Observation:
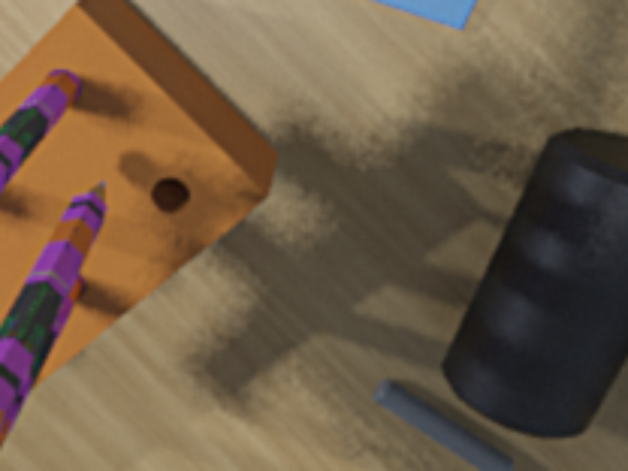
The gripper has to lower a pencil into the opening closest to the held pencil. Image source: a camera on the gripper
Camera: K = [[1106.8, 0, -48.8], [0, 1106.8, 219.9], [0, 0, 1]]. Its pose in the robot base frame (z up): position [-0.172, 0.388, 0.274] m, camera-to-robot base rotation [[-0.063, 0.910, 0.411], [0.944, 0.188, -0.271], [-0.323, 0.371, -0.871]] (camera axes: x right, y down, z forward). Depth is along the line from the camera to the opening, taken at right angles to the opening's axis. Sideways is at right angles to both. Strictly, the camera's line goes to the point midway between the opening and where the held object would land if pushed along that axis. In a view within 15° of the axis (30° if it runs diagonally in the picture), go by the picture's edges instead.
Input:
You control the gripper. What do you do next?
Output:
Move the pencil 12.8 mm to the right and 2.4 mm further from the camera. Then guide it straight in.

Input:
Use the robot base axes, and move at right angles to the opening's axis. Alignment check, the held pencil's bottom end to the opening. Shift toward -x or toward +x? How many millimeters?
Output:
6.0 mm +x

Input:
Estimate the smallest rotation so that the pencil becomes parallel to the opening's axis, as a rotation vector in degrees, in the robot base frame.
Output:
[0, -2, 0]

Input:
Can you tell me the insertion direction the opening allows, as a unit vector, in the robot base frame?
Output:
[0.00, 0.00, -1.00]

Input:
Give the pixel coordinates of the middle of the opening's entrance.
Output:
x=170, y=195

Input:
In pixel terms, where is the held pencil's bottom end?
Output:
x=103, y=182

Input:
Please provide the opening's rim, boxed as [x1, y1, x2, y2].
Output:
[151, 177, 190, 213]

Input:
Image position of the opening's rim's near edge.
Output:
x=179, y=179

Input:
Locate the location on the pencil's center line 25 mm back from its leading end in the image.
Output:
x=74, y=237

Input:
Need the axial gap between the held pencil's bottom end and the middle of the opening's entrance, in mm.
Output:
14.8

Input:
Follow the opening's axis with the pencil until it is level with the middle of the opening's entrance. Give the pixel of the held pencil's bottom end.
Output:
x=118, y=157

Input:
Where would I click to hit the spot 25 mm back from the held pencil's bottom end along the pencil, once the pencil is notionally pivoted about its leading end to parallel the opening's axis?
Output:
x=73, y=232

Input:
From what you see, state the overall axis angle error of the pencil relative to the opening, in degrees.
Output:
2
